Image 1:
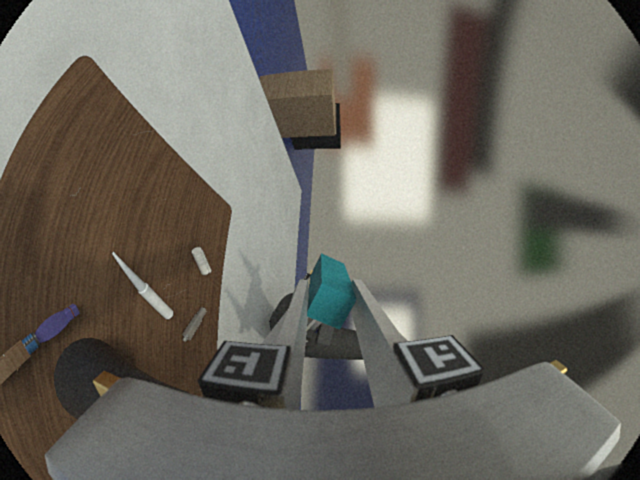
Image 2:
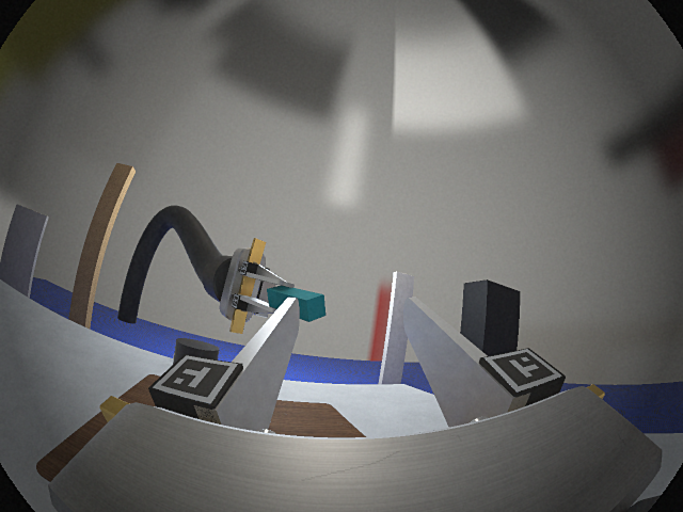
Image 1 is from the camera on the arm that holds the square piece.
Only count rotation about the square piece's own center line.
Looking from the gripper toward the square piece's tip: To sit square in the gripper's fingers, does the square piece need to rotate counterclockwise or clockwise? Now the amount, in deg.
counterclockwise, 25 degrees
